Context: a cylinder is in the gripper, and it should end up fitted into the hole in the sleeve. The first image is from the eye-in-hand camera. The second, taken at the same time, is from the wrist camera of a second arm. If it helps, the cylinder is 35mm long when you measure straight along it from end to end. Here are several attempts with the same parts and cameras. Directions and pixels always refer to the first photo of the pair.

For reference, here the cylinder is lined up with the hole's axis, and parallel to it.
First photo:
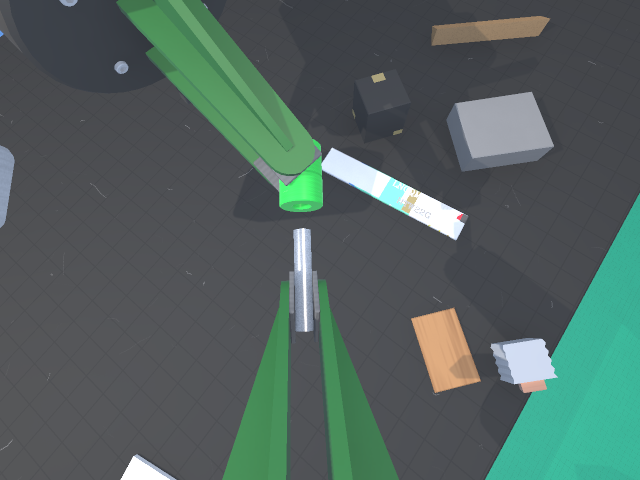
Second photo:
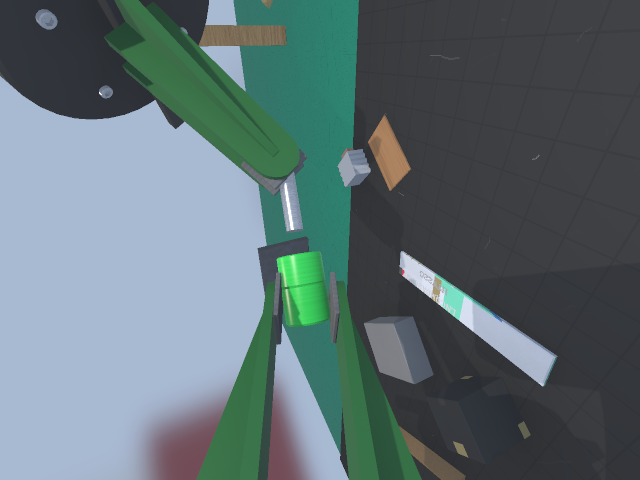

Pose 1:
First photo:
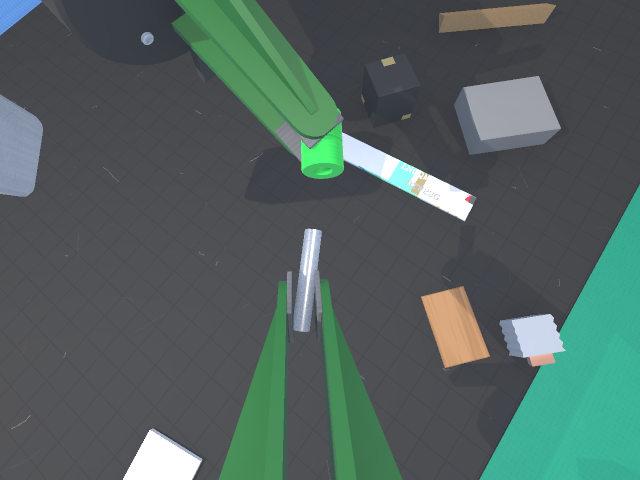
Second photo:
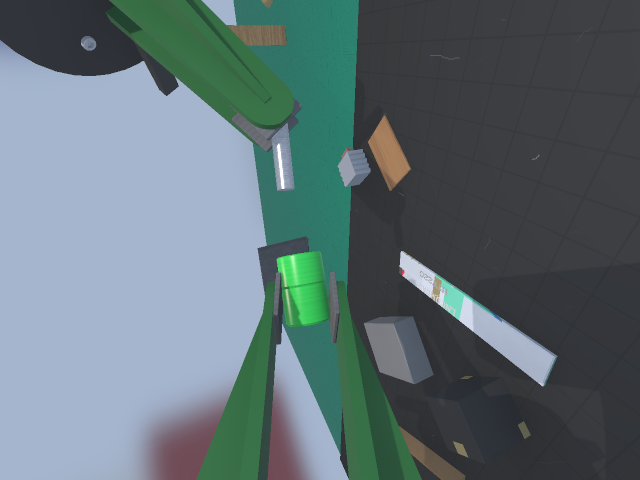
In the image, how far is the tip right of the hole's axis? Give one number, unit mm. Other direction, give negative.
-4

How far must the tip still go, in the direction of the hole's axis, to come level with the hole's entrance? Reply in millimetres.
23 mm

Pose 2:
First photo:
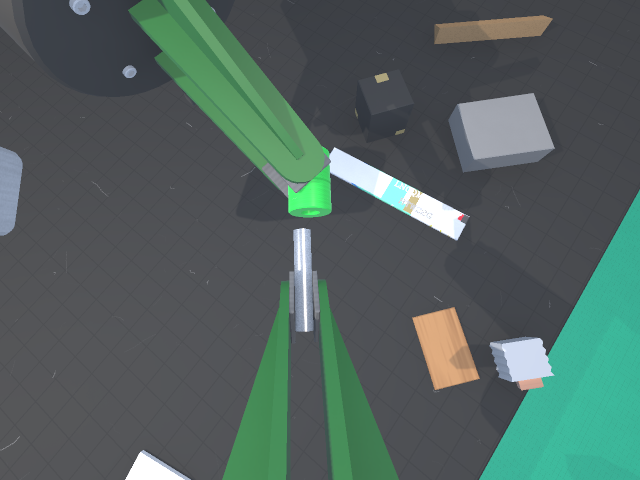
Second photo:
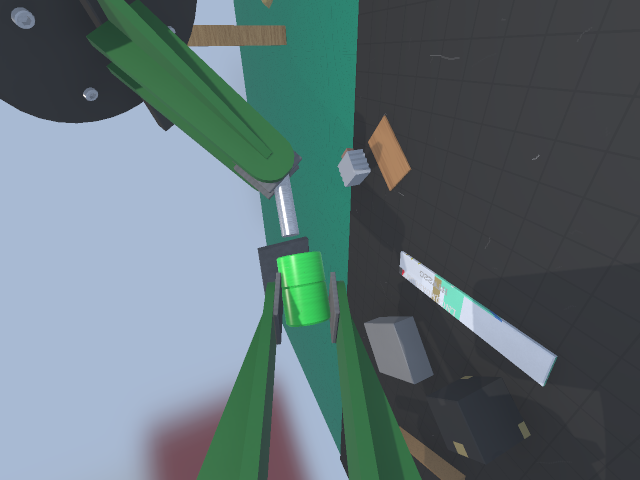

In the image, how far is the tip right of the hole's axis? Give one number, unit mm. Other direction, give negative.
-3

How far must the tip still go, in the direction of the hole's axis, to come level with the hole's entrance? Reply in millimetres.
7 mm

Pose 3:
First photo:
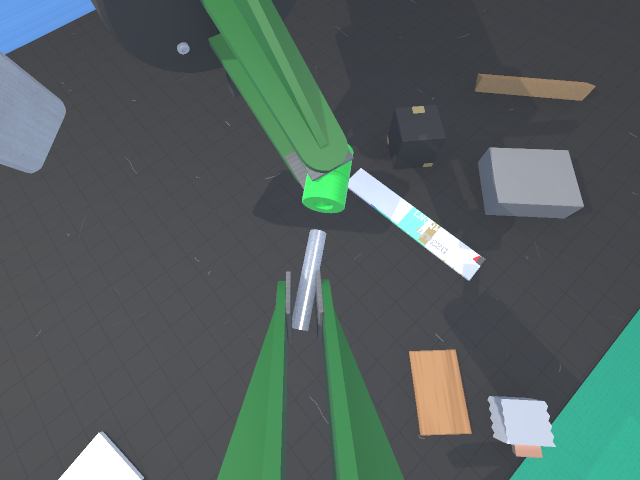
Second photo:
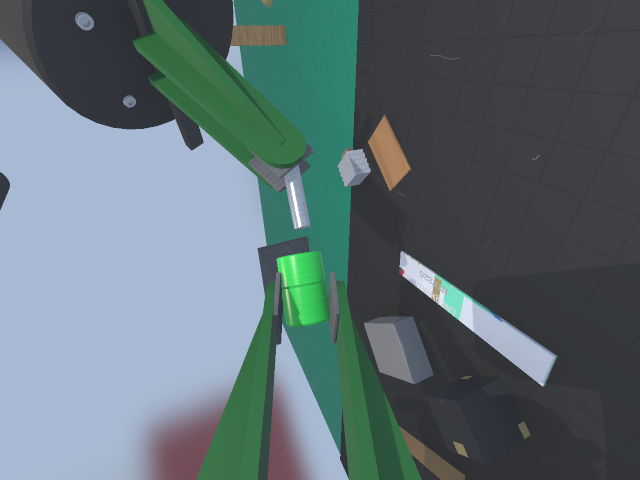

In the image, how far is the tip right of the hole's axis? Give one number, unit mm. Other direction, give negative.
0

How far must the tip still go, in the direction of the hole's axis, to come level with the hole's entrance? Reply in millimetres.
10 mm

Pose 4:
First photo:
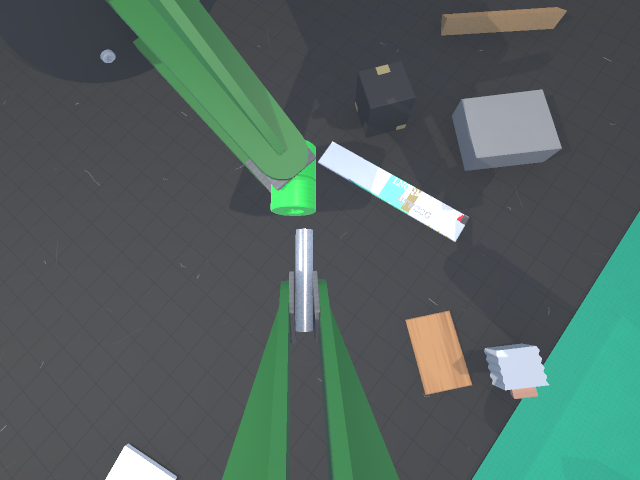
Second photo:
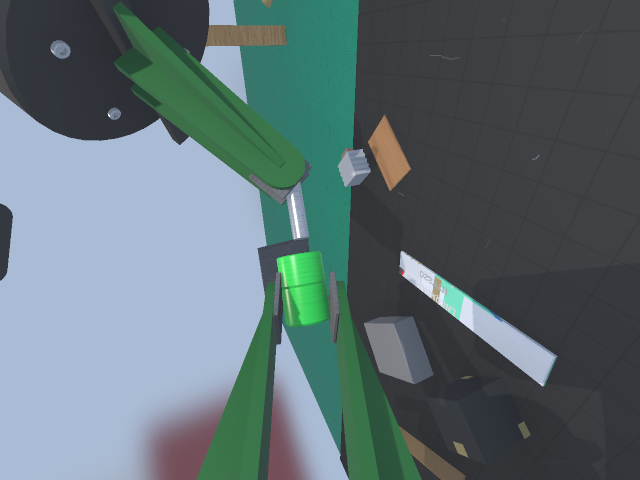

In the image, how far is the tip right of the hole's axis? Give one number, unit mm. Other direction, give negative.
4

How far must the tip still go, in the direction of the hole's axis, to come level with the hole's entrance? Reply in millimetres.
6 mm

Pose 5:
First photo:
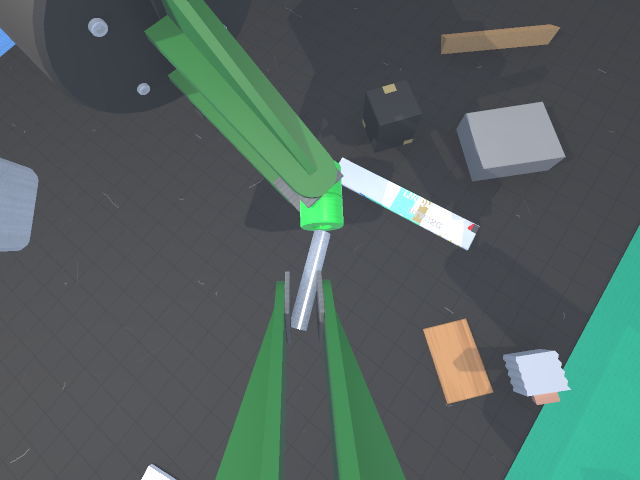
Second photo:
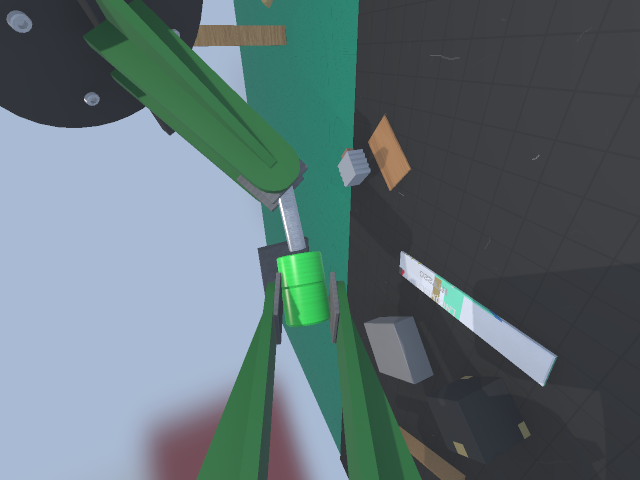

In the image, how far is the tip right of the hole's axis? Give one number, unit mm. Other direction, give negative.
0

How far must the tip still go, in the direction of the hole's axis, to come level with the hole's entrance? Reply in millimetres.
2 mm
